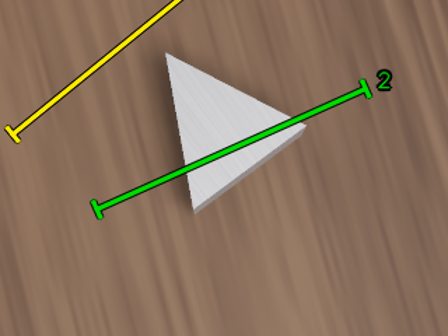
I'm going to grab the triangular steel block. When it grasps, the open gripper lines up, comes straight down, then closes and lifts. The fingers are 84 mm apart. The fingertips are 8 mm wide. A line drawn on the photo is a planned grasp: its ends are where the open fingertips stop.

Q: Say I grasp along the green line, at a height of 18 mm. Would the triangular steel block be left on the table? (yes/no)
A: no
